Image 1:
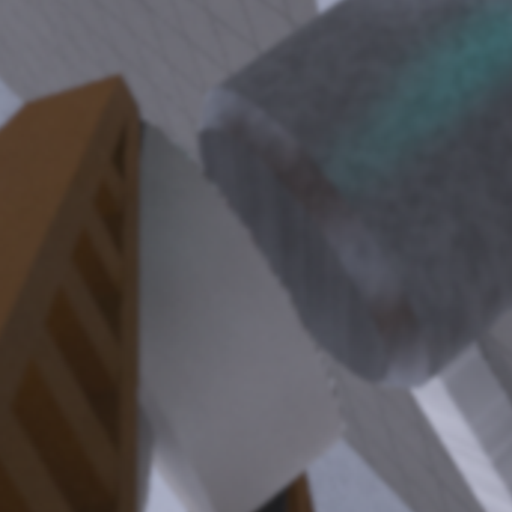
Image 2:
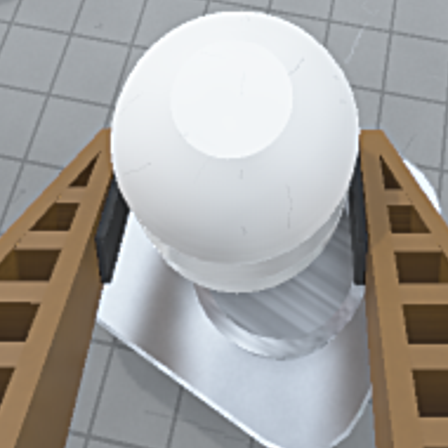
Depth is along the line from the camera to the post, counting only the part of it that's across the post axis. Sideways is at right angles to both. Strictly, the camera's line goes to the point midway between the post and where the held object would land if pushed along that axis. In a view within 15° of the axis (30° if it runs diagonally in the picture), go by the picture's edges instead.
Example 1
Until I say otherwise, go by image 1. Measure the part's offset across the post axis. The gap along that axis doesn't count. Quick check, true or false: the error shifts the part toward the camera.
False

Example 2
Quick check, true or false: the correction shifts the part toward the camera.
True

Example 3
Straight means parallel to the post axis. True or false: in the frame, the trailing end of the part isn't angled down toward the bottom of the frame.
True
